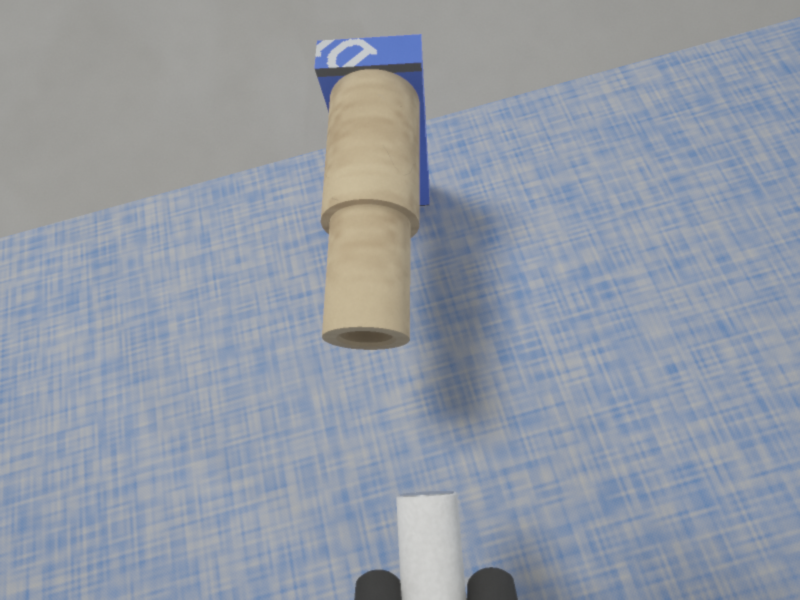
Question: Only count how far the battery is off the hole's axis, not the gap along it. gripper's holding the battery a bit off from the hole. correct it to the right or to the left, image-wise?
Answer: to the left
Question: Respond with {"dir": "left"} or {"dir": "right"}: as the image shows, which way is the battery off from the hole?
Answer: {"dir": "right"}
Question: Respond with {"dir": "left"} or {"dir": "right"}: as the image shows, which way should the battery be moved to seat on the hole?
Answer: {"dir": "left"}
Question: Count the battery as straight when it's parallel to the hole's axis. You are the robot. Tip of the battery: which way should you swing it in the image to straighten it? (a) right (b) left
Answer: a
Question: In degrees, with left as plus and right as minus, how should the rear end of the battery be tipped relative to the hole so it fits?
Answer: +4°
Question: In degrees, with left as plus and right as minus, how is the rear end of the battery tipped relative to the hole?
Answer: -4°
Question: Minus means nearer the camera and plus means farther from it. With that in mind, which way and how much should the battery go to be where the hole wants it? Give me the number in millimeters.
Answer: +8.0 mm
